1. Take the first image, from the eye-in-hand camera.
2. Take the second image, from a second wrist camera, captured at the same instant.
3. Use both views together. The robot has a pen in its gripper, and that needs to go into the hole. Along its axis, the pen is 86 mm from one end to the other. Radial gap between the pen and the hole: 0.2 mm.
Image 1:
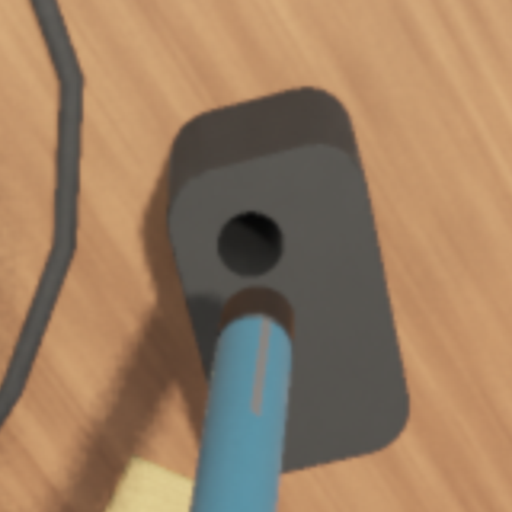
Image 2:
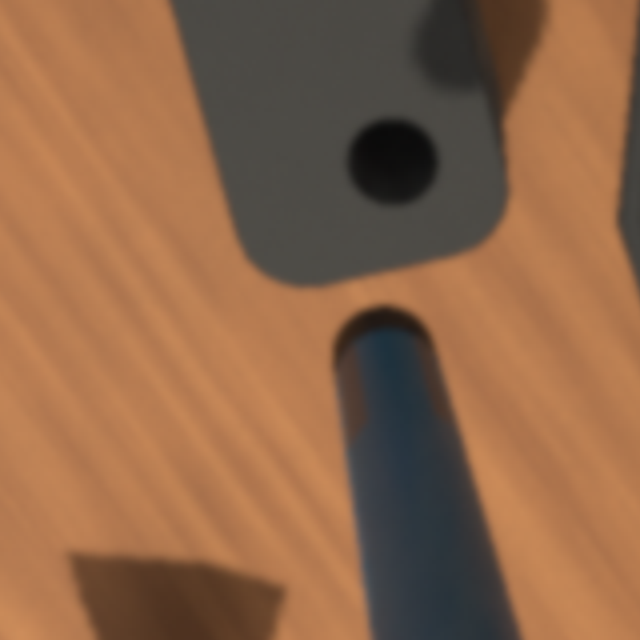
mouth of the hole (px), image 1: (250, 244)
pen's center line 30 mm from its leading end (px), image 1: (240, 455)
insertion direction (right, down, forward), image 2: [0.09, -0.27, 0.96]
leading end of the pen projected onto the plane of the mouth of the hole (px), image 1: (250, 210)
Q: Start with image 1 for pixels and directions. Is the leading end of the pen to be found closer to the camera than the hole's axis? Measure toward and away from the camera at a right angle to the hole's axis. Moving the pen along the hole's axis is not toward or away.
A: yes
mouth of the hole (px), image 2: (392, 162)
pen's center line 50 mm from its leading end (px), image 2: (433, 582)
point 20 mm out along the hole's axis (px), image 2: (387, 229)
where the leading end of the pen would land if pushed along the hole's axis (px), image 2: (393, 208)
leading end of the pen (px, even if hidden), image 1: (258, 316)
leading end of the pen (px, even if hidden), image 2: (383, 351)
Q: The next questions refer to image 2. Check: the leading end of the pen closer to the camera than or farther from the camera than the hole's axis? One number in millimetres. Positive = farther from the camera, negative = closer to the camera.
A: +4.4
